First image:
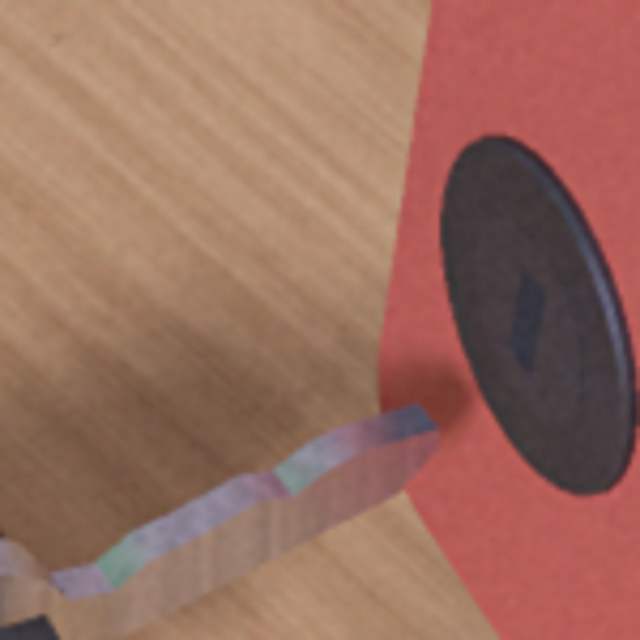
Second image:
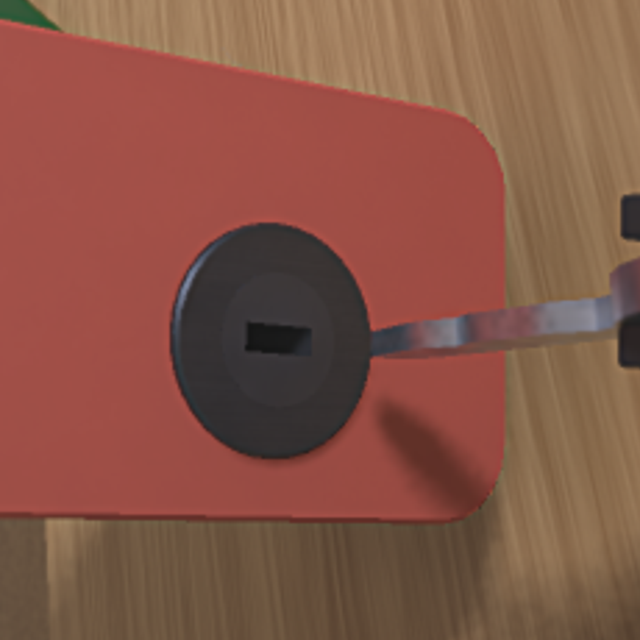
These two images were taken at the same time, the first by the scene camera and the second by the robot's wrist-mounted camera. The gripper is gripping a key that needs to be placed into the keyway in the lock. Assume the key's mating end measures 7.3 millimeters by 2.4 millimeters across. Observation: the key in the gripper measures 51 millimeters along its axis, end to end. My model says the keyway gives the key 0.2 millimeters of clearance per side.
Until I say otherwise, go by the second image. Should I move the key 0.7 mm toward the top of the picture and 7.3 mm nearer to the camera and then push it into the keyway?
No. Swing the key's tail end 5° toward the bottom of the picture and 5° nearer to the camera, pivoting on its leading end. Then make that move, and slide it straight in.
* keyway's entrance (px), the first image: (528, 321)
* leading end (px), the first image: (427, 426)
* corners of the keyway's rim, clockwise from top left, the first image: (524, 263), (547, 295), (531, 377), (509, 345)
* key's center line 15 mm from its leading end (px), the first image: (228, 529)
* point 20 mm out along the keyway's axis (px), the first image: (245, 420)
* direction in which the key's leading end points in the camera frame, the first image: [0.85, -0.46, 0.25]
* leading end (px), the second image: (379, 345)
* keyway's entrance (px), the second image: (278, 339)
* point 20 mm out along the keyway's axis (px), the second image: (420, 337)
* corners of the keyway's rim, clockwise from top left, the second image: (246, 321), (311, 328), (310, 356), (245, 351)
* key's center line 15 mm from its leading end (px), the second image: (509, 329)
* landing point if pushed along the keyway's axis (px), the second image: (339, 345)
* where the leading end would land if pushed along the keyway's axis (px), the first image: (513, 396)

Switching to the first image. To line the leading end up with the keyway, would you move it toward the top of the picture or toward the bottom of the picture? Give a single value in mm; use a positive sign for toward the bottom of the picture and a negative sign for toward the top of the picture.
-4.2
